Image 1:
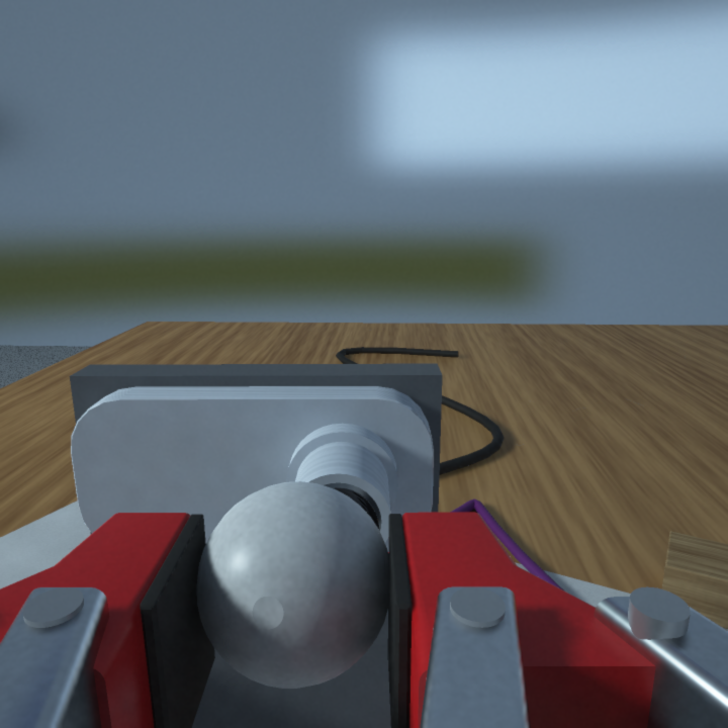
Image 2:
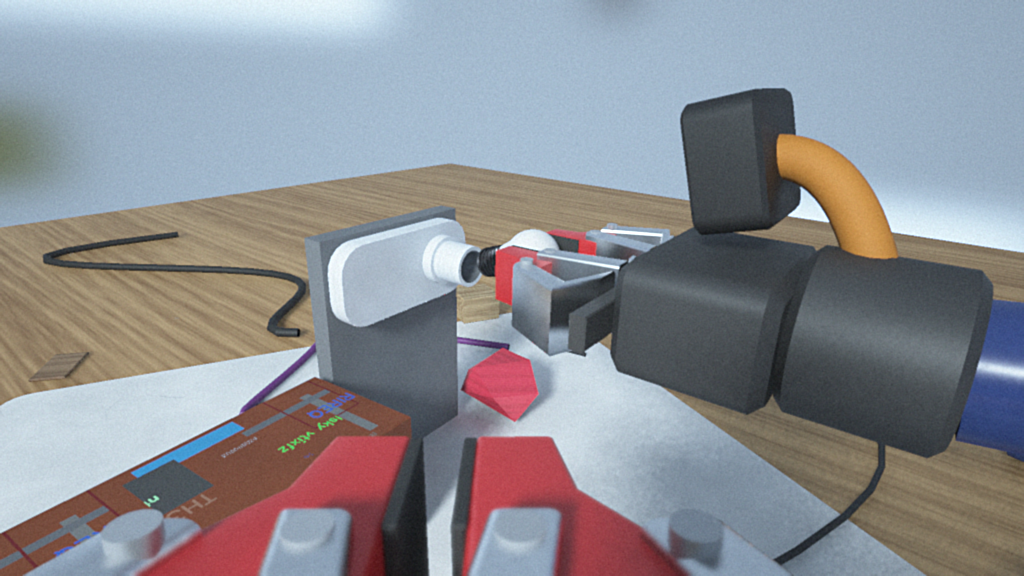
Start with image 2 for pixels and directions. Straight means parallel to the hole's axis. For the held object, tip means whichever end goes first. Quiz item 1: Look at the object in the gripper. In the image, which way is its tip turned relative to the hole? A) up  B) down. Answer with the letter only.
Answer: B

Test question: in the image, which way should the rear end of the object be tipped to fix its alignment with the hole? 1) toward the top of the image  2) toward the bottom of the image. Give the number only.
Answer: 2

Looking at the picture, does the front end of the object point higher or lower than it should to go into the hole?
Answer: lower

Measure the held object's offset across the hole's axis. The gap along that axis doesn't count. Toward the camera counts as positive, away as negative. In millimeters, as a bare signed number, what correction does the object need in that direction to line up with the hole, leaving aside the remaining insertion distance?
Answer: -1.0

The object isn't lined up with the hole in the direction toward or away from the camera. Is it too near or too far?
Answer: Too near

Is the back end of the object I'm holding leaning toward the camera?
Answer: Yes.

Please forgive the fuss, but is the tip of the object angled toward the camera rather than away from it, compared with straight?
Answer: No

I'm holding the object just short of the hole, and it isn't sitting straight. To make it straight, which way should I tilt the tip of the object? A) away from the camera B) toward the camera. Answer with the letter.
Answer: B

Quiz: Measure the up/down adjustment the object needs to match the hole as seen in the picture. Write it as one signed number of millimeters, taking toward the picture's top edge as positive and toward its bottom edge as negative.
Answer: -3.8 mm
